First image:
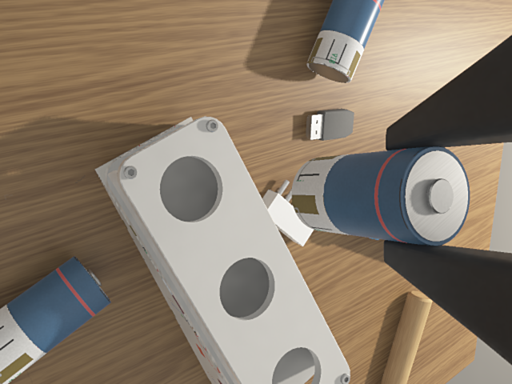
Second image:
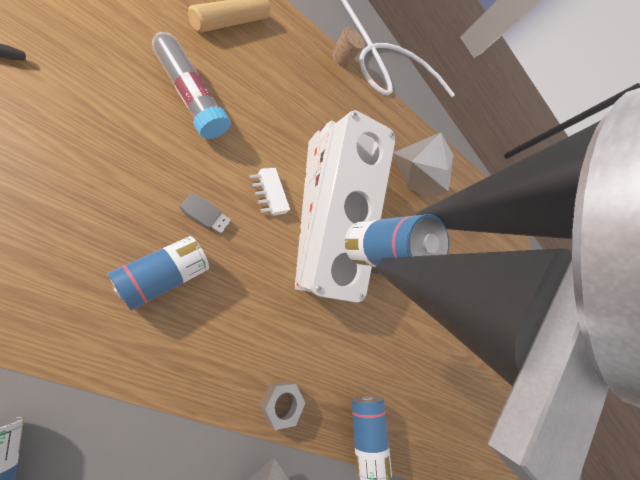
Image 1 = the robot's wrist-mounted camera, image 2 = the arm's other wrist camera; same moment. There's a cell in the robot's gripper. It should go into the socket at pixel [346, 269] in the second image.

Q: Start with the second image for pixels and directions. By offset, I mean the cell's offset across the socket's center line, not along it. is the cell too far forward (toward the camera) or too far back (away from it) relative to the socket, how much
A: too far forward, 22.4 mm

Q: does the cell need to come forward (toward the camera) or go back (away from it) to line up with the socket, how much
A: back, 22.4 mm

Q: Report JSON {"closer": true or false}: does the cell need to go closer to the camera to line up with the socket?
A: {"closer": false}

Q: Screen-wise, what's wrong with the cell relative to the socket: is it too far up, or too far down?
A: It's too far up on the screen.

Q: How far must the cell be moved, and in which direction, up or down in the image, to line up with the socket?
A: 19.2 mm down

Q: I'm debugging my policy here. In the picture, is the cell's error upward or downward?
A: Upward
